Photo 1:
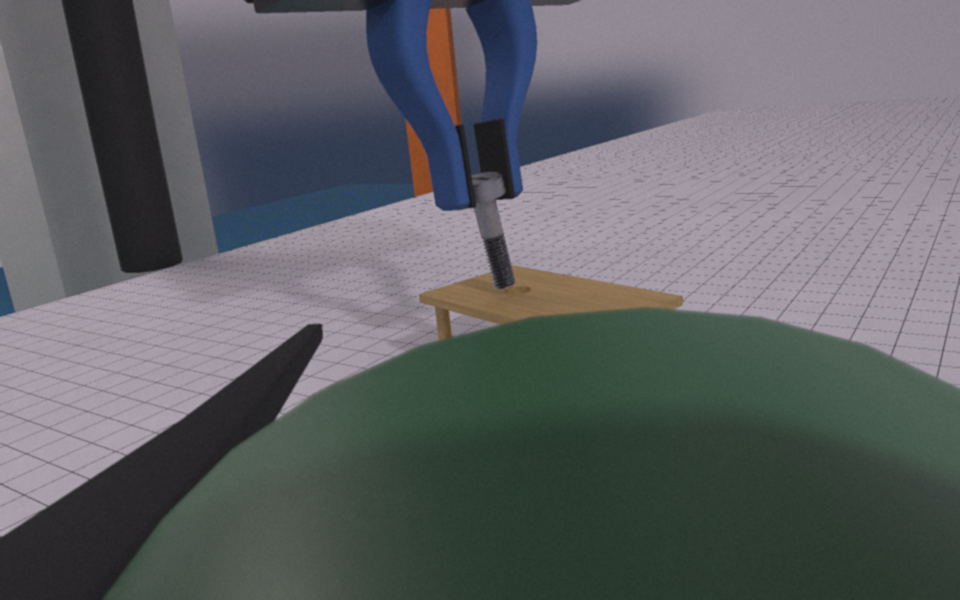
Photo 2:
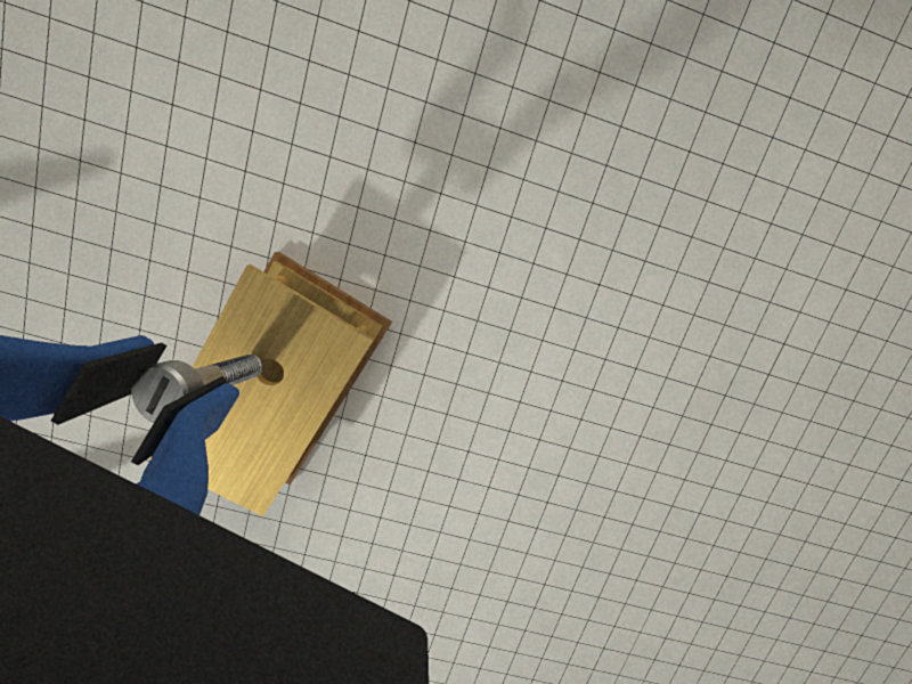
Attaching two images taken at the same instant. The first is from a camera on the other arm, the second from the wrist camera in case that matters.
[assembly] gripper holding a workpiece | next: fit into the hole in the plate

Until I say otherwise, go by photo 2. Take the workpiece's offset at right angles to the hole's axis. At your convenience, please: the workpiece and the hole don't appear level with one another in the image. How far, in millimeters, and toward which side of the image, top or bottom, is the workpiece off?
Toward the top, 3.2 mm
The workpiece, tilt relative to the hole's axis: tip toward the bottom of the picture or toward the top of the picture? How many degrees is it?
6° down
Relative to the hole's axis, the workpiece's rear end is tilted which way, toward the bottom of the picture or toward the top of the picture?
Up
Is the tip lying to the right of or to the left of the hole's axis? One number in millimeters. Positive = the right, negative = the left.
-4.4
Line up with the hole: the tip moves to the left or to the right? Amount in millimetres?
4.4 mm right
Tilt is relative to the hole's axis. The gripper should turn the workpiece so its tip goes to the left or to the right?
So the tip goes to the left.
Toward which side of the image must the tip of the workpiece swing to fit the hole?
Left
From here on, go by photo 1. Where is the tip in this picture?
[504, 285]
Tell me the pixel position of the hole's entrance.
[517, 290]
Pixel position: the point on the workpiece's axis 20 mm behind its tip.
[491, 231]
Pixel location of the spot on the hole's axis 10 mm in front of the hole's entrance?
[515, 262]
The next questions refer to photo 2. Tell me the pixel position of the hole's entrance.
[269, 372]
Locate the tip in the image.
[251, 365]
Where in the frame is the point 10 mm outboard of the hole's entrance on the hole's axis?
[257, 382]
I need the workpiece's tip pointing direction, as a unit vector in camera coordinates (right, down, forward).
[0.11, -0.13, 0.99]
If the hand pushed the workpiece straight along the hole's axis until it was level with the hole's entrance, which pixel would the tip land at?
[255, 363]
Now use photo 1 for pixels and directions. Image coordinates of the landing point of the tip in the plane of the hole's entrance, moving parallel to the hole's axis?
[505, 294]
